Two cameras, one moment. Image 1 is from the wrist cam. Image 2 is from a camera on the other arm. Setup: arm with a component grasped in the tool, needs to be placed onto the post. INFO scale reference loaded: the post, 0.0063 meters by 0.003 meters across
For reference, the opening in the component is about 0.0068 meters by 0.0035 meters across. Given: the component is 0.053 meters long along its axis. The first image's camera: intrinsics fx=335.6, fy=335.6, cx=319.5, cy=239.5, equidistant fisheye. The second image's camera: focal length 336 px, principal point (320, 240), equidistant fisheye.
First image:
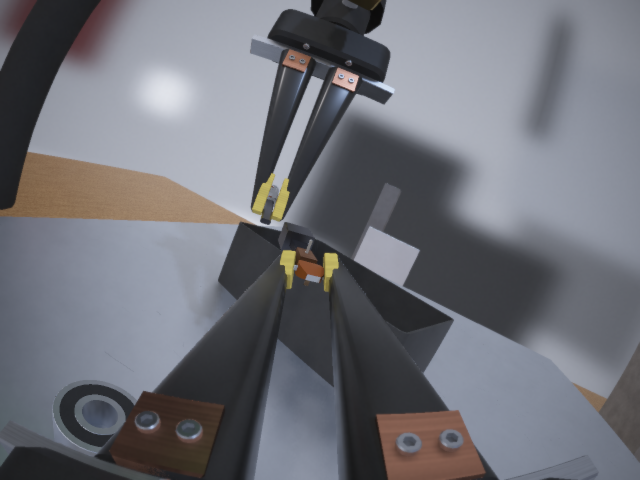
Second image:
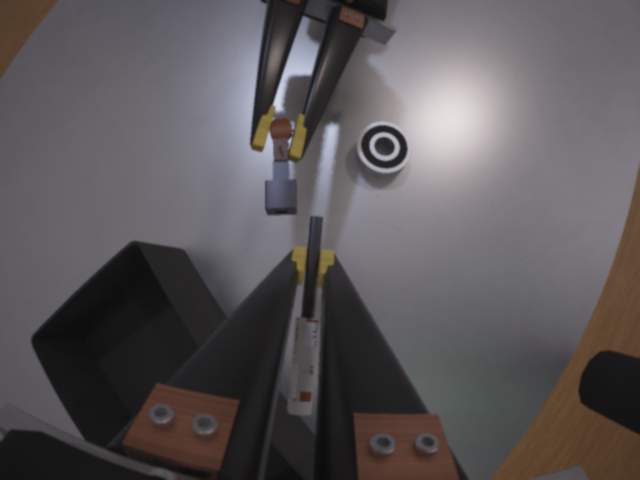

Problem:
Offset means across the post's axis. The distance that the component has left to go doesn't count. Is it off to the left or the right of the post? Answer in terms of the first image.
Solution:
right
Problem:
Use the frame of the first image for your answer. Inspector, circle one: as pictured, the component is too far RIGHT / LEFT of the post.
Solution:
Right
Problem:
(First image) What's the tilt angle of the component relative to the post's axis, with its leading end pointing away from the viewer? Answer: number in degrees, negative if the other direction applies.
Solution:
-1
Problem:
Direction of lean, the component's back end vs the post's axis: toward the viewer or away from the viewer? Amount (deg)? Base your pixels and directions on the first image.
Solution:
1° away
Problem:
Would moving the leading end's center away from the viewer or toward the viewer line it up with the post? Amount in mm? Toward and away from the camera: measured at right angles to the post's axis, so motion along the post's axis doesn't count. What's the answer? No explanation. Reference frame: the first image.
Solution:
6 mm toward
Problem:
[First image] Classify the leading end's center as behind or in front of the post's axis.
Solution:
Behind
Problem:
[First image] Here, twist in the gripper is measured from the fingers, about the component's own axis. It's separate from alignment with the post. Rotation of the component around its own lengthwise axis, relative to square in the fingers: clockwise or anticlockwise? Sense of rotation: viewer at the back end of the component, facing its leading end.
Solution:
Clockwise
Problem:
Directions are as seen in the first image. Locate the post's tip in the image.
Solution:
(265, 221)
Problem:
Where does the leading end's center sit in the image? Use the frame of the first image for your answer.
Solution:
(293, 234)
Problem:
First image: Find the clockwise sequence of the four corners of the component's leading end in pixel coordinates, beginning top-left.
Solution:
(284, 221), (310, 228), (302, 247), (277, 240)
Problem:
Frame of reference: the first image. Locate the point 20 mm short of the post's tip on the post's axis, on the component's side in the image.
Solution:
(263, 232)
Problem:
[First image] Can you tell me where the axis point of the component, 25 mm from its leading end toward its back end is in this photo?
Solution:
(301, 252)
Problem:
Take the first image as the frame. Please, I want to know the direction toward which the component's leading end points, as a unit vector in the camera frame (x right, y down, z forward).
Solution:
[-0.22, -0.36, 0.91]
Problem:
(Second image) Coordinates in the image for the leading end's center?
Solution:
(281, 212)
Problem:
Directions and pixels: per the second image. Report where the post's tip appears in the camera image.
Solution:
(316, 217)
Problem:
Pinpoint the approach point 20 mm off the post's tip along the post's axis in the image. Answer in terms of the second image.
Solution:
(320, 179)
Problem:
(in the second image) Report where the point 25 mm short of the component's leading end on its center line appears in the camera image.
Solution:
(280, 165)
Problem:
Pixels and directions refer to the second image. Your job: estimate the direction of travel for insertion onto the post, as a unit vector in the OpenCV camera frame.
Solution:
[-0.09, 0.97, -0.21]
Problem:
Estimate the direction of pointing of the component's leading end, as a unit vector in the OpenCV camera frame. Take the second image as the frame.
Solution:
[0.05, 0.98, -0.20]
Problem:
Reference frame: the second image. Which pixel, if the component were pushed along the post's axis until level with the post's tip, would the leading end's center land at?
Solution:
(281, 214)
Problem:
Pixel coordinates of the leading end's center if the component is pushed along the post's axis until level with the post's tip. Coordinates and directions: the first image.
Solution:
(293, 233)
